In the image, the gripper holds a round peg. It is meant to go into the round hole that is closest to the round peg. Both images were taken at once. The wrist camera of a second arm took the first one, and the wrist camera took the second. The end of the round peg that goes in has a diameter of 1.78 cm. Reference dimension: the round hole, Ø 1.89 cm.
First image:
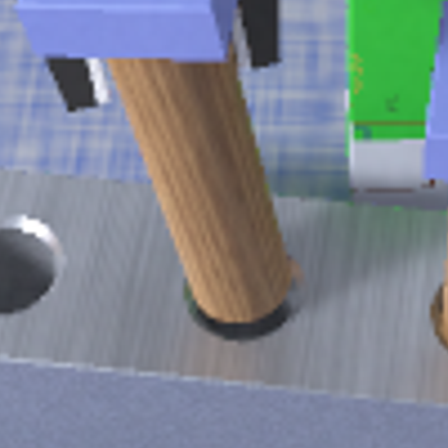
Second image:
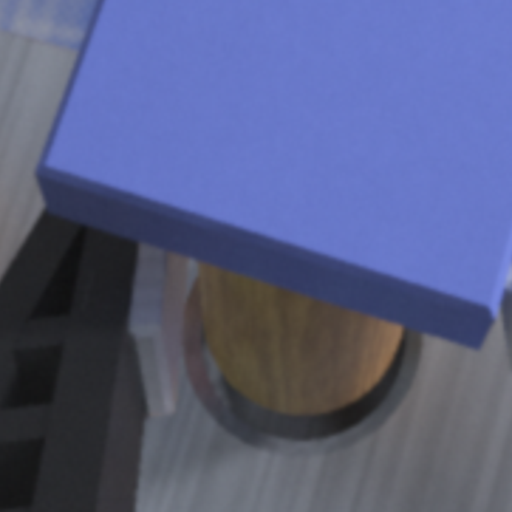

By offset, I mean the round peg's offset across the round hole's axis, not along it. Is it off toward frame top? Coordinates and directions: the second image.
Yes
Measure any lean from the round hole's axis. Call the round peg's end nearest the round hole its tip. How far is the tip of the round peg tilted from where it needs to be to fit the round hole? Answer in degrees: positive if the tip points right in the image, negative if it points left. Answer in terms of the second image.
-6°
